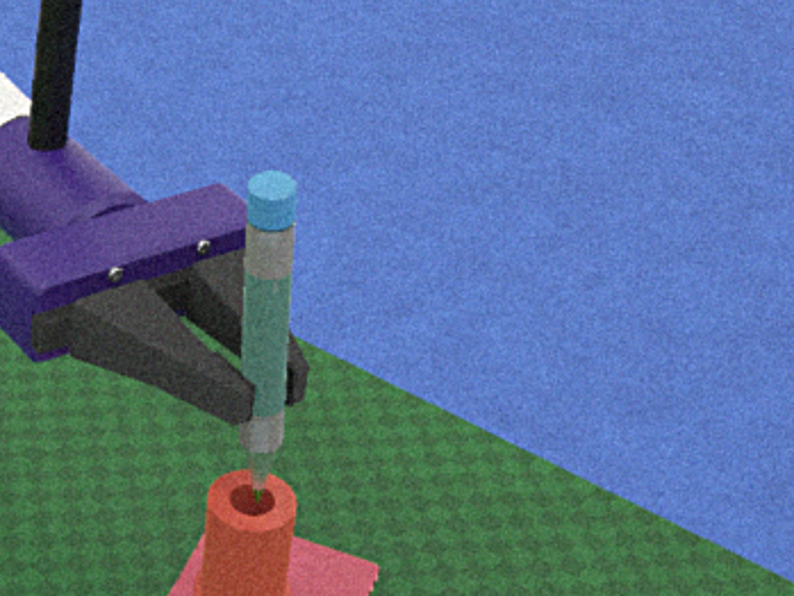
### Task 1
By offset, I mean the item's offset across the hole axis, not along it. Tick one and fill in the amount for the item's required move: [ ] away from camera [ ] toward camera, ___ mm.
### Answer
Away from camera, 4.7 mm
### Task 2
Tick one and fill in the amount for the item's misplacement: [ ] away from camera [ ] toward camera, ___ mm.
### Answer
Toward camera, 4.7 mm
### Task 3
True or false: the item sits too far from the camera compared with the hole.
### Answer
False
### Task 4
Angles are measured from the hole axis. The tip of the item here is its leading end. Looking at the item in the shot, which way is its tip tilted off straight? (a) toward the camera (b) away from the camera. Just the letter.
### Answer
b
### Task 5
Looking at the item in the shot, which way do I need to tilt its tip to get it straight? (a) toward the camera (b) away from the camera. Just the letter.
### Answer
a
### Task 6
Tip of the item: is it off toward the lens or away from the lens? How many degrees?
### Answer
Away from the lens, 3°
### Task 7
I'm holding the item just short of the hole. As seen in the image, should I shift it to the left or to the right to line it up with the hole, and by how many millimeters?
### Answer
To the left, 1.7 mm
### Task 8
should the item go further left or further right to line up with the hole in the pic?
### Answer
further left
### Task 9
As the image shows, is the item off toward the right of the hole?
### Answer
Yes
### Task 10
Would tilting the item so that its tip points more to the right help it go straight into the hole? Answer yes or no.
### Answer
no
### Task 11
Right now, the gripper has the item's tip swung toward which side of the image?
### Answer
Right
